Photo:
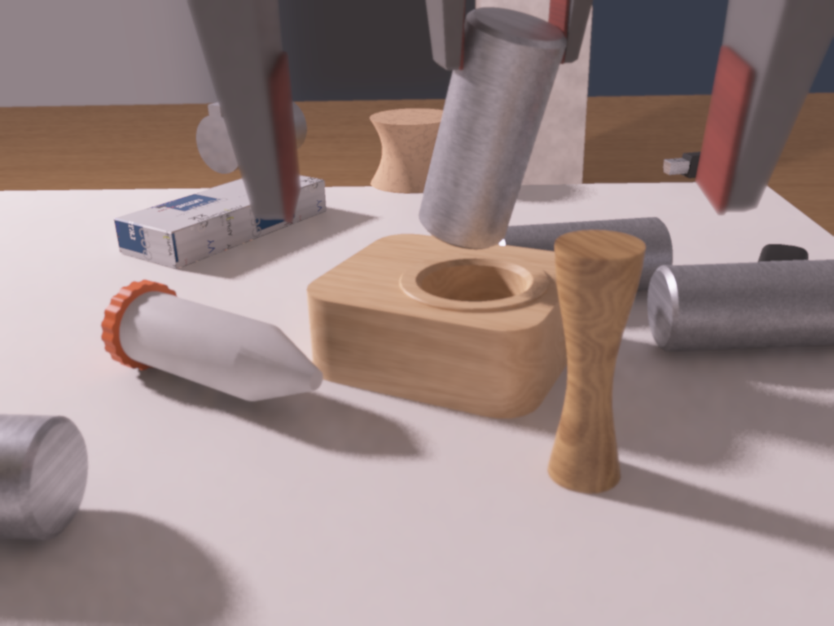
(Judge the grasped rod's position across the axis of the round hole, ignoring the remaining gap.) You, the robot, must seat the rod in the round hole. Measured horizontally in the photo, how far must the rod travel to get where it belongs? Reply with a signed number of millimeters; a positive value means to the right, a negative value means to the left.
+4.1 mm

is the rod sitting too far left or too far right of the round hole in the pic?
too far left

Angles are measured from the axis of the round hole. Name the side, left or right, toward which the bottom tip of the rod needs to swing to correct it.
right

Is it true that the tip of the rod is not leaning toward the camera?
Yes

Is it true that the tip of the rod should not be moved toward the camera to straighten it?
No

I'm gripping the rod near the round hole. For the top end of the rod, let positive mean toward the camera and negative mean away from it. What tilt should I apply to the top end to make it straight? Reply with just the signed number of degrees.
-11

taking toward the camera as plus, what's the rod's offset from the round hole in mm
-8.3 mm

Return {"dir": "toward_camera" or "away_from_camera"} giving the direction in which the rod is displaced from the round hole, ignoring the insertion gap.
{"dir": "away_from_camera"}

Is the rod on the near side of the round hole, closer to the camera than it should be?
No
